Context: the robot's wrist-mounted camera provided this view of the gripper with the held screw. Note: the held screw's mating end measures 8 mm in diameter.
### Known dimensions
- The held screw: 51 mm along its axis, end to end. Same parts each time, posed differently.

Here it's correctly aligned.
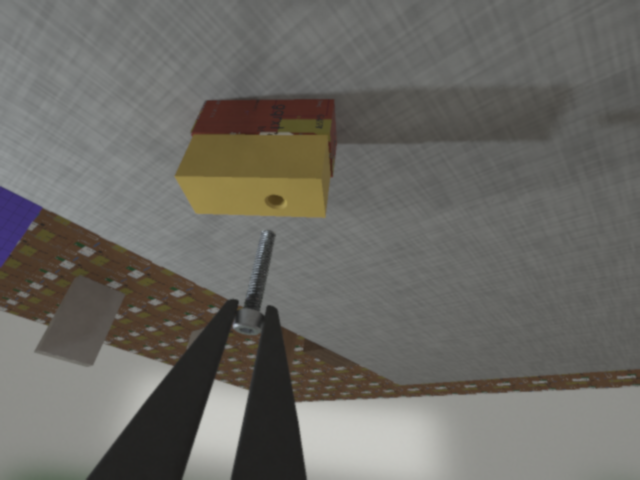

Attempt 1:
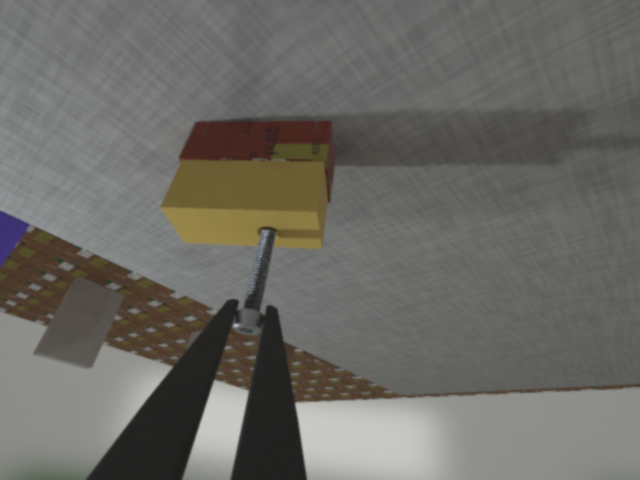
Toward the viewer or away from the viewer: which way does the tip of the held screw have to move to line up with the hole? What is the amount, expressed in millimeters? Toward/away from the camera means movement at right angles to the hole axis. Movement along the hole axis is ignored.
0 mm
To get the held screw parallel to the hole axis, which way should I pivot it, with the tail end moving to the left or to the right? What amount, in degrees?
0 degrees
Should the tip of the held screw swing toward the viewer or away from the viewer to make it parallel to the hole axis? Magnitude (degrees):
0 degrees
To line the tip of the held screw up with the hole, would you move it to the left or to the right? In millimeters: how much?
0 mm
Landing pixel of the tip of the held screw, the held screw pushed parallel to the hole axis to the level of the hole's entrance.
[268, 233]
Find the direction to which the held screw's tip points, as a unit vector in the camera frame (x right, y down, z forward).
[0.11, -0.82, 0.57]

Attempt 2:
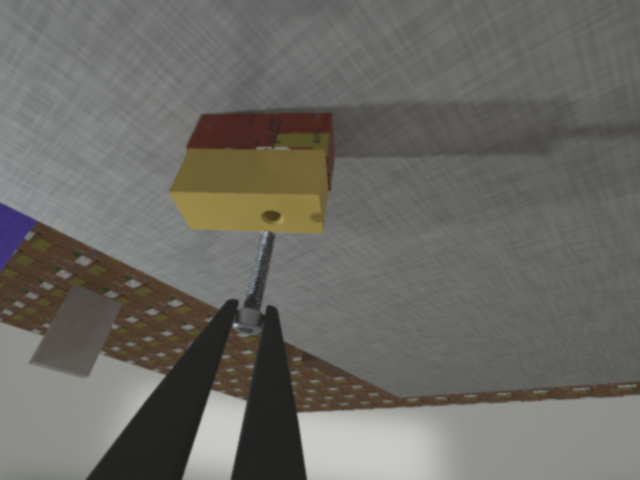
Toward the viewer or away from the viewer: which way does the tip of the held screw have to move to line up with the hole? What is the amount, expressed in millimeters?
0 mm
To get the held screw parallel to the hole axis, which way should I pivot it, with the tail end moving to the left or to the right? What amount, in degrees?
0 degrees
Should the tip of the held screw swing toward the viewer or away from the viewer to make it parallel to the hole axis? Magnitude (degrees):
0 degrees
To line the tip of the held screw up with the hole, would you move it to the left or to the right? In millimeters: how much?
0 mm
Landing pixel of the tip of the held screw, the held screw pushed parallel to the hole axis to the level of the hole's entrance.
[272, 217]
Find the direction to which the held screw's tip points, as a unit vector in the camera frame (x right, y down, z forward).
[0.10, -0.80, 0.59]

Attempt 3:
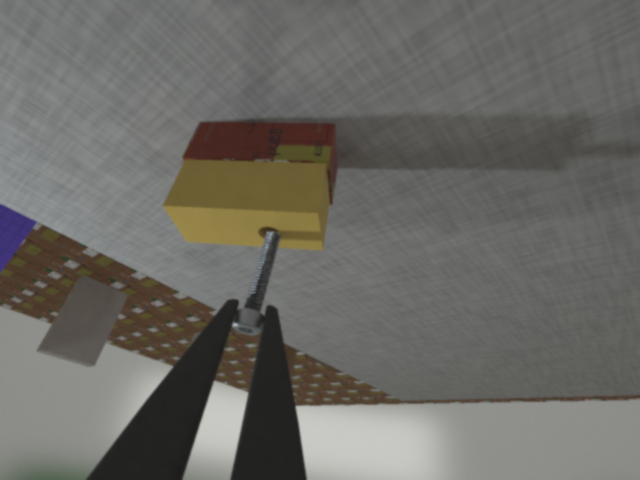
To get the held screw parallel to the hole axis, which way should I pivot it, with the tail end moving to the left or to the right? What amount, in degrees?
Right, 2 degrees
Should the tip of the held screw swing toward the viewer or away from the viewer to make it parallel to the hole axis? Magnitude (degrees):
0 degrees
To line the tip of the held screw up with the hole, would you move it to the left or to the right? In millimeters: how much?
Left, 2 mm
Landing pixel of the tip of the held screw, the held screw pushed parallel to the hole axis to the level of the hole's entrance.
[273, 234]
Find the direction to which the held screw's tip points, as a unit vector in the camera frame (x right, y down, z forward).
[0.16, -0.80, 0.58]

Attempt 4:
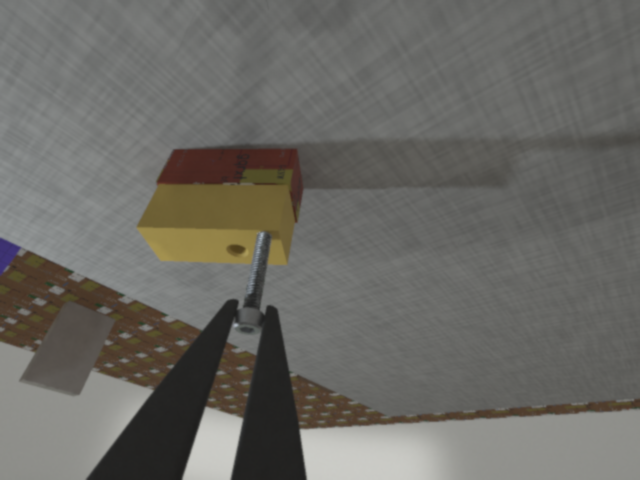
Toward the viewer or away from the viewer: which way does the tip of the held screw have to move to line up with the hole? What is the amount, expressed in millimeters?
Away, 20 mm
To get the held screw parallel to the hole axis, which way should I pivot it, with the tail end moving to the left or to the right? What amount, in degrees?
Left, 2 degrees
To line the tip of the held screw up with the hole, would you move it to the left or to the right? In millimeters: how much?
Left, 12 mm
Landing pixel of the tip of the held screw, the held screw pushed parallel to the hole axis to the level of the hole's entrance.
[264, 235]
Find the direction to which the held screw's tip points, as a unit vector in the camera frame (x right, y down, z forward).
[0.05, -0.79, 0.62]

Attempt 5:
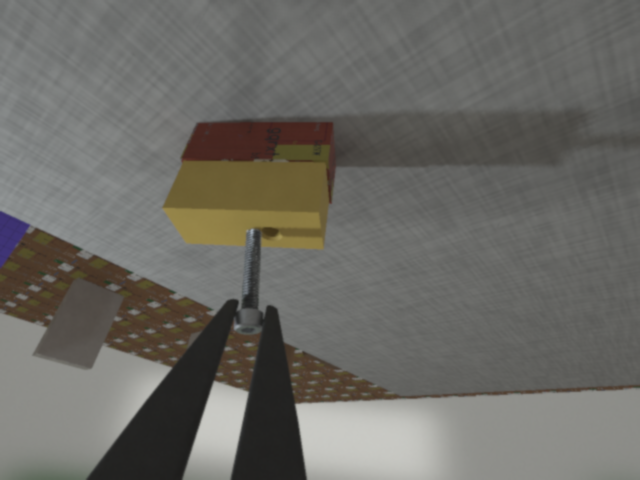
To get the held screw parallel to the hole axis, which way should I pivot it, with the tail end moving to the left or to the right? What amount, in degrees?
Left, 9 degrees
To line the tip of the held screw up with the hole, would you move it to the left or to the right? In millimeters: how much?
Right, 8 mm
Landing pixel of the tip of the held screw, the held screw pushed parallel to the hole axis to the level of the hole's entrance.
[254, 231]
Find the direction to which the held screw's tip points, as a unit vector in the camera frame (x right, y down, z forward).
[-0.05, -0.82, 0.56]

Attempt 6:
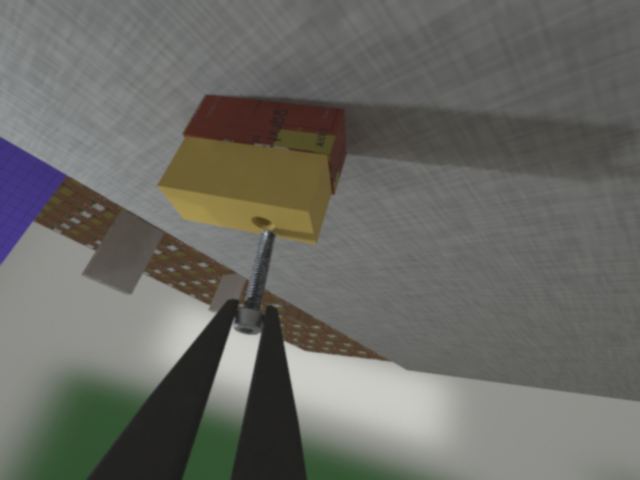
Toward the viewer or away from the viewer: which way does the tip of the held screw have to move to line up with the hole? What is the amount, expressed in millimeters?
Toward, 5 mm
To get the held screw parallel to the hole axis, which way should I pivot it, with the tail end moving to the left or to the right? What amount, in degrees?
Left, 6 degrees
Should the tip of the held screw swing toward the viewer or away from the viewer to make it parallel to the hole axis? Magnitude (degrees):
Toward, 9 degrees
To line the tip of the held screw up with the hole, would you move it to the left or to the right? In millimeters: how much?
Left, 5 mm
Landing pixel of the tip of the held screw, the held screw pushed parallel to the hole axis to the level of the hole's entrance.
[270, 230]
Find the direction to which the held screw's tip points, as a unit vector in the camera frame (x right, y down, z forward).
[0.11, -0.81, 0.57]

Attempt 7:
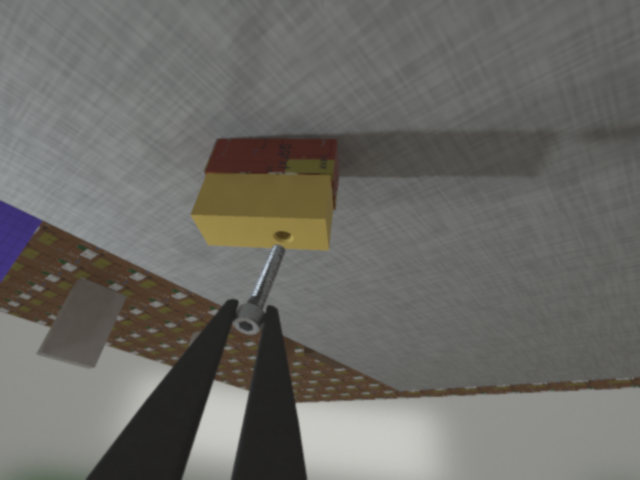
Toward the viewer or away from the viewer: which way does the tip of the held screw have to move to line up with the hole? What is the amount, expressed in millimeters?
Away, 13 mm
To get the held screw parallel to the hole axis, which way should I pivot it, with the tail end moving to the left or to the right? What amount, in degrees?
Right, 8 degrees
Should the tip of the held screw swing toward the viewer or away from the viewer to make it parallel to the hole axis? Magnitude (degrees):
Toward, 16 degrees
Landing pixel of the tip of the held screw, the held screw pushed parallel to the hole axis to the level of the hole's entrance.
[284, 224]
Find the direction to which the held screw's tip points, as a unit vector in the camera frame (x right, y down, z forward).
[0.19, -0.60, 0.78]
